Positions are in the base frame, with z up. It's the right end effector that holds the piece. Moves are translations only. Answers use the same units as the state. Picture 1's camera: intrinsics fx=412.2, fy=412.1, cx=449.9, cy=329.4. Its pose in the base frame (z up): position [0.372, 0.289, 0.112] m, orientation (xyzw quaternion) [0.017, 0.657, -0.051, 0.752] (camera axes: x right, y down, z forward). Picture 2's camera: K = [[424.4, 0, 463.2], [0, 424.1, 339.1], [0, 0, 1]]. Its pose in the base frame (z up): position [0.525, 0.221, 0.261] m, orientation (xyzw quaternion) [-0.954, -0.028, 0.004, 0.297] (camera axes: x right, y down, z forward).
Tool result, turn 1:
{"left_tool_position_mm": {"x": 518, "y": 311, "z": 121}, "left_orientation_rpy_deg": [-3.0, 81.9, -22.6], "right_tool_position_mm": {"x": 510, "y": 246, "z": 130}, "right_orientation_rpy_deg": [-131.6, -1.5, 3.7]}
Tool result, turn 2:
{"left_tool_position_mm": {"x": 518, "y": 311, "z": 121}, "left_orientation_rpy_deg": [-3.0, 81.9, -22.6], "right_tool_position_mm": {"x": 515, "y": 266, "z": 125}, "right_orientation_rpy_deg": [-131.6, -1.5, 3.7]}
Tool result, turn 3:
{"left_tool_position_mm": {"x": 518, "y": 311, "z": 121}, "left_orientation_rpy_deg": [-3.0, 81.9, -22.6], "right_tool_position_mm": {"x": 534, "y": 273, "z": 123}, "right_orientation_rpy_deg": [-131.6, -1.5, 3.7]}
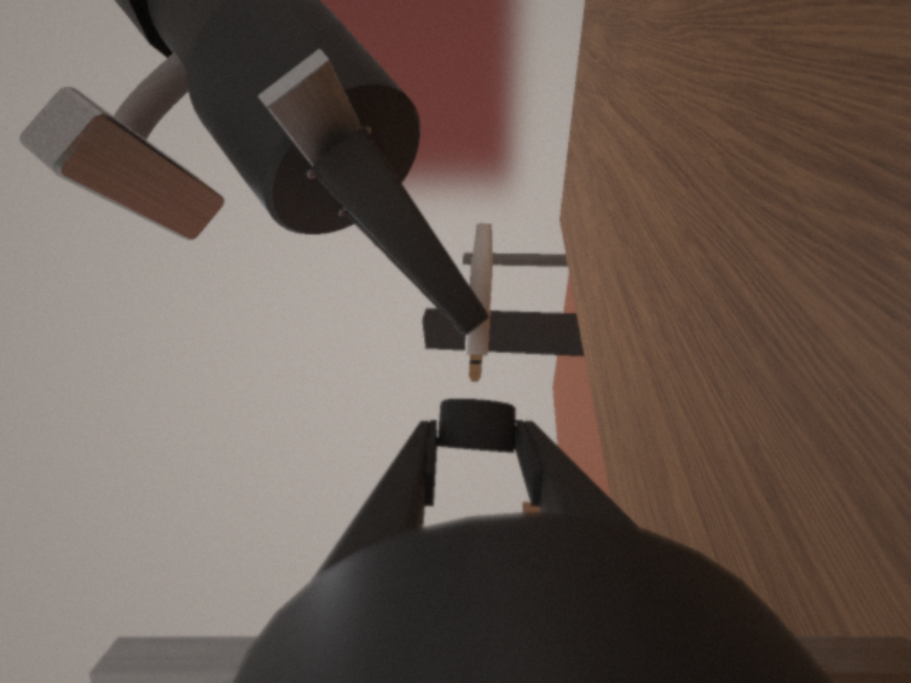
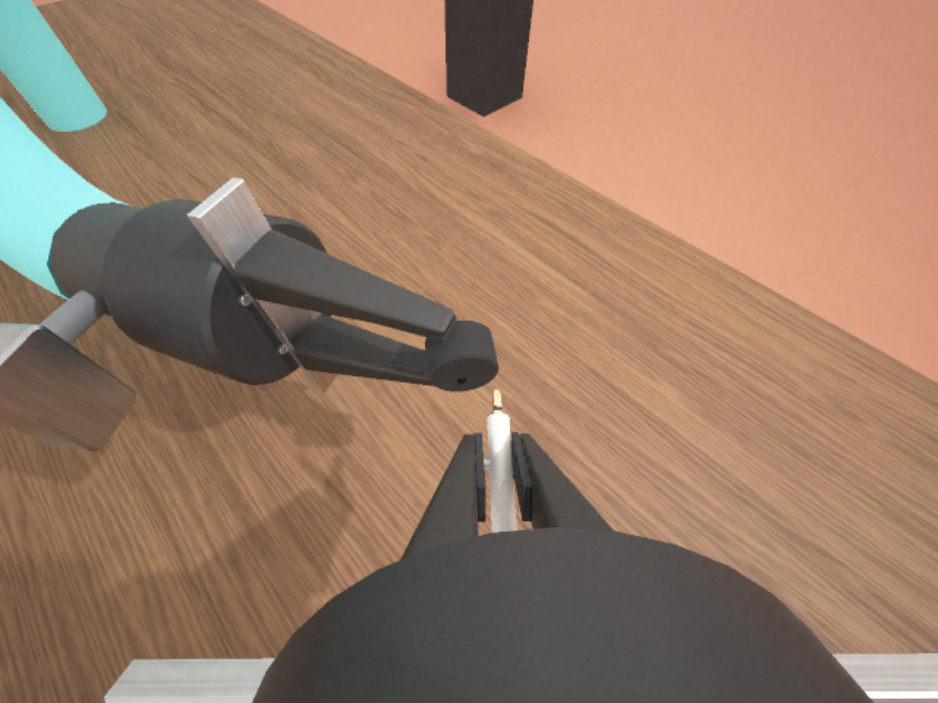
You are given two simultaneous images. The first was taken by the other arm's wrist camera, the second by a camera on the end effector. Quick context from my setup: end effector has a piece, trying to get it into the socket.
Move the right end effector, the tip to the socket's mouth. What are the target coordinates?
{"x": 521, "y": 280, "z": 116}
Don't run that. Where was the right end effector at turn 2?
{"x": 515, "y": 266, "z": 125}
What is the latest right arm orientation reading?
[-131.6, -1.5, 3.7]
